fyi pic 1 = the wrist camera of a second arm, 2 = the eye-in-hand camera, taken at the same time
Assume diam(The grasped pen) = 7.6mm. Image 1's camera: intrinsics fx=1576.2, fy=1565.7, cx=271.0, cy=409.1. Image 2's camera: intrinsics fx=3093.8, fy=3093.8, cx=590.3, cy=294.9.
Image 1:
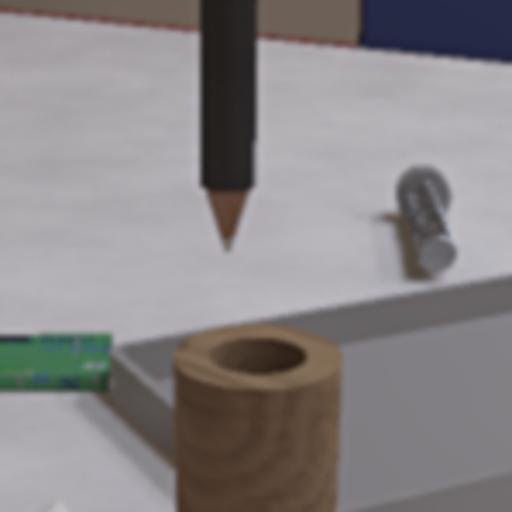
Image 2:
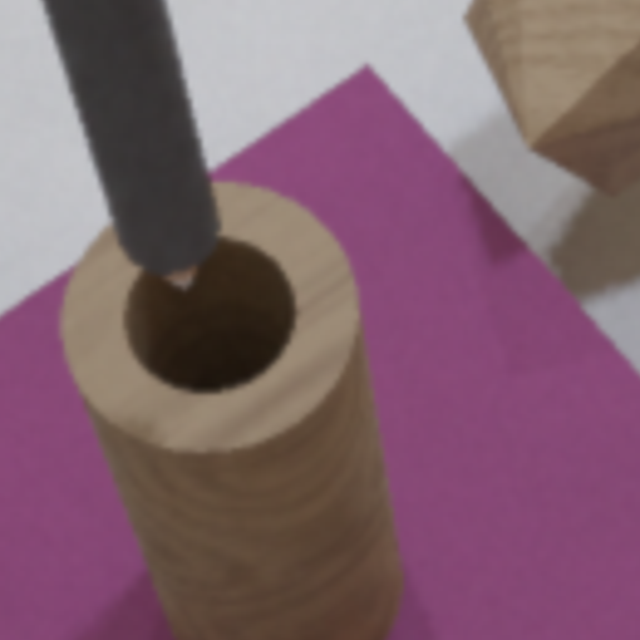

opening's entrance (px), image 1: (258, 355)
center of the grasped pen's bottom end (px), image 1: (227, 252)
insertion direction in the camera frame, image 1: [-0.02, 0.91, 0.42]
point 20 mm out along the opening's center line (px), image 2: (180, 204)
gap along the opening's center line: 16 mm
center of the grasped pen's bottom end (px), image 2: (184, 282)
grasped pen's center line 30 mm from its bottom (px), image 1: (228, 31)
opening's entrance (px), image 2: (210, 314)
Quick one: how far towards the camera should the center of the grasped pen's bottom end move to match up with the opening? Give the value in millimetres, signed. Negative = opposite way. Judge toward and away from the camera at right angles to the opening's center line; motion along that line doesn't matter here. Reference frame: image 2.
-4
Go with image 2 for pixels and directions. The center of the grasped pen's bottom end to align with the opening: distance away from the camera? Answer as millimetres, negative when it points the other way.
4
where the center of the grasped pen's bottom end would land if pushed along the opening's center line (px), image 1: (227, 357)
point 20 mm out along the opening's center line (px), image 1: (260, 220)
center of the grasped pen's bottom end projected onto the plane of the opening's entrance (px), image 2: (207, 364)
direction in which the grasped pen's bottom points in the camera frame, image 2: [0.00, 0.42, 0.91]
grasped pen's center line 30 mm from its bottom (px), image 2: (130, 93)
